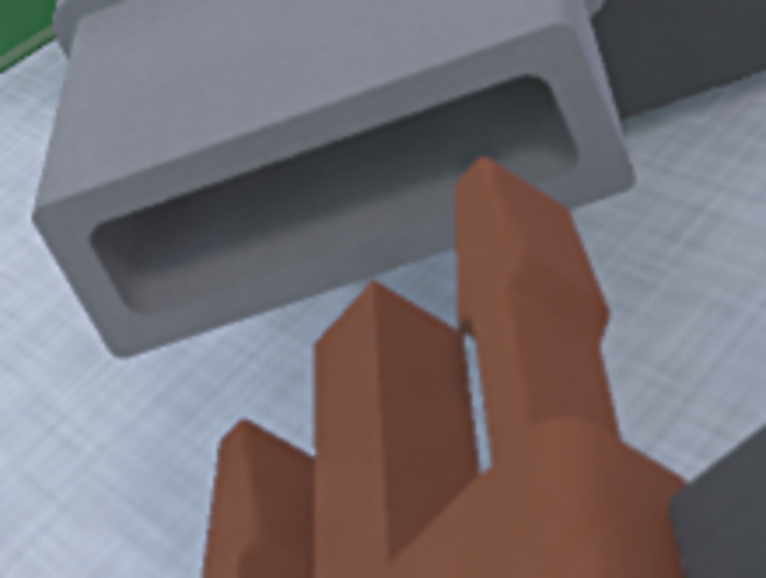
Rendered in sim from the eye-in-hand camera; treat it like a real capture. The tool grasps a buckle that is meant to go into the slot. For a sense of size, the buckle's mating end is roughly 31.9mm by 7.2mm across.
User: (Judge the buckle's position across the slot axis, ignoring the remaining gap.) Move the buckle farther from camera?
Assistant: No
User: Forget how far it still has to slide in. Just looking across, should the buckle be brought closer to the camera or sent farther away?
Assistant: closer
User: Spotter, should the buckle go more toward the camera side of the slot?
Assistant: Yes
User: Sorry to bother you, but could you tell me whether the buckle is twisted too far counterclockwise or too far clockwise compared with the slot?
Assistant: Counterclockwise
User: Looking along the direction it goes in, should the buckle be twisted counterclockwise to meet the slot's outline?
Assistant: No.
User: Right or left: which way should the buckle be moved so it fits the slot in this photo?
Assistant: left
